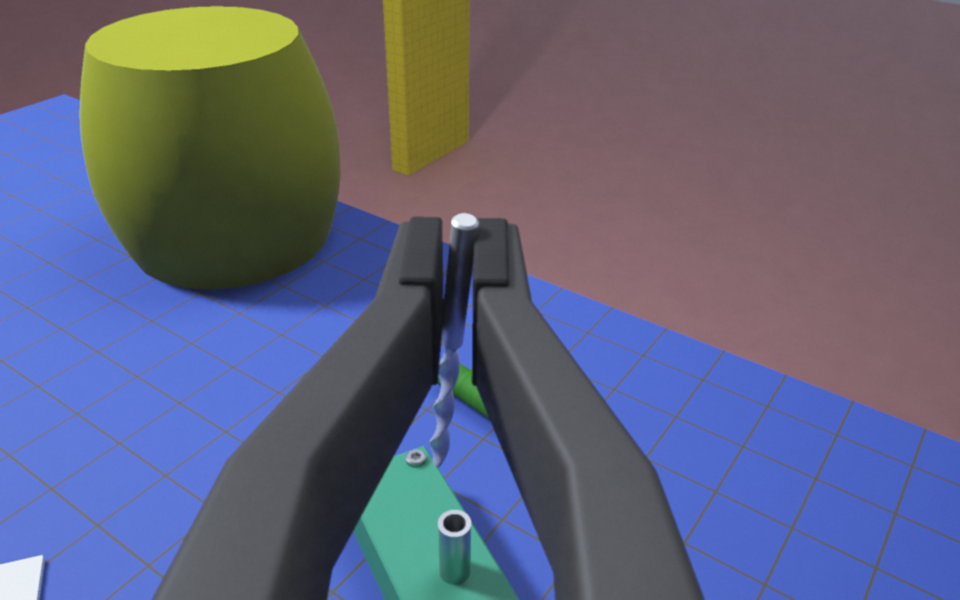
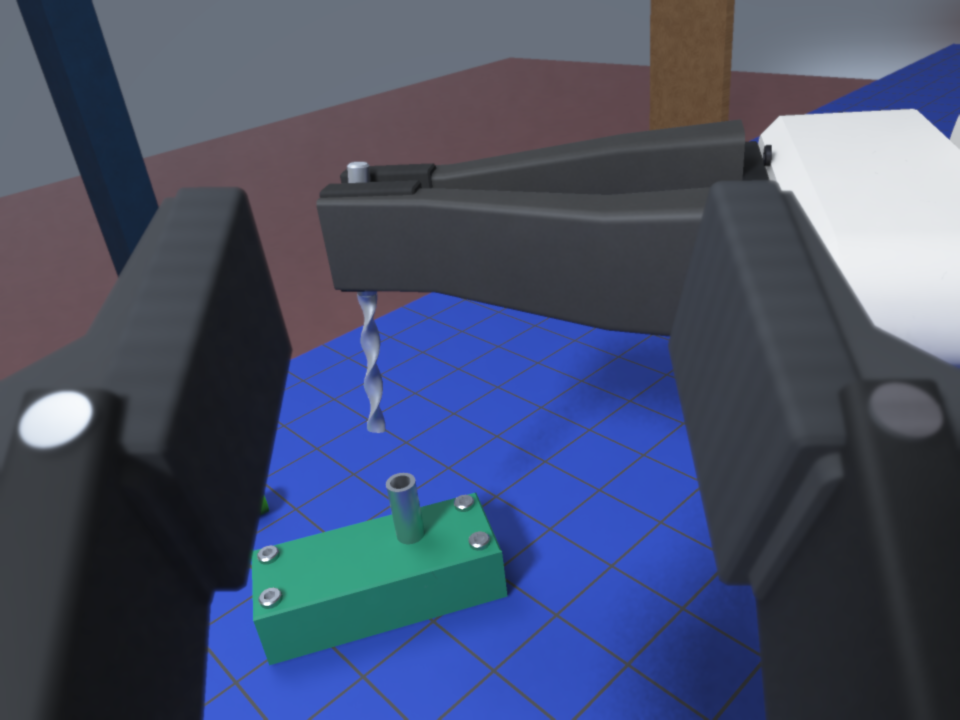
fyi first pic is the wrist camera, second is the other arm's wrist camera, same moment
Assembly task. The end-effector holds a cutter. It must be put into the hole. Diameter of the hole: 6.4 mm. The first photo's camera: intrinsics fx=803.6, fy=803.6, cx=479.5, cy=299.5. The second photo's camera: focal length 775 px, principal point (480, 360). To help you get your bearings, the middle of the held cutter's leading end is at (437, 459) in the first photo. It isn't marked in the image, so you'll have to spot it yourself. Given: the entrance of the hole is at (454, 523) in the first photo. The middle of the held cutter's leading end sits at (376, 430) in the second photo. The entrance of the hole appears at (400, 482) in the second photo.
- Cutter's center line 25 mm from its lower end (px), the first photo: (445, 393)
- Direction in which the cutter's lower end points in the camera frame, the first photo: [-0.11, 0.76, 0.64]
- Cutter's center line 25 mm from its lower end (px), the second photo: (371, 351)
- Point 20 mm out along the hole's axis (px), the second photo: (389, 428)
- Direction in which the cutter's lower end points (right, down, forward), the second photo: [0.00, 0.90, 0.43]
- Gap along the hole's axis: 22 mm
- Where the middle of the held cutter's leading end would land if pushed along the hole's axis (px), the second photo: (389, 490)
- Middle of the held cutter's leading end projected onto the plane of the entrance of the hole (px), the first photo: (439, 516)
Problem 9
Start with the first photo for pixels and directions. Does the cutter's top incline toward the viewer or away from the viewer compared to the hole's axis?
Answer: Toward
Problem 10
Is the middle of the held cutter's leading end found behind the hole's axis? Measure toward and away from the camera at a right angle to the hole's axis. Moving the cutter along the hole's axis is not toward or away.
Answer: Yes
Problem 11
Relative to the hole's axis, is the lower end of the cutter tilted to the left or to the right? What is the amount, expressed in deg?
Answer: 5° left
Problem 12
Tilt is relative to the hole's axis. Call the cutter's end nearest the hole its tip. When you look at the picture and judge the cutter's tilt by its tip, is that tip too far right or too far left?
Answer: The tip is too far left.
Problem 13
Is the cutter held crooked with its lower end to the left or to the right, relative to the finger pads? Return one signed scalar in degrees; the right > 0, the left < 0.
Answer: -5
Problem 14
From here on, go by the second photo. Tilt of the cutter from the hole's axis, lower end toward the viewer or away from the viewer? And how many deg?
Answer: 3° toward
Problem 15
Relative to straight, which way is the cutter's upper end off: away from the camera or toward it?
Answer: Its upper end is off away from the camera.
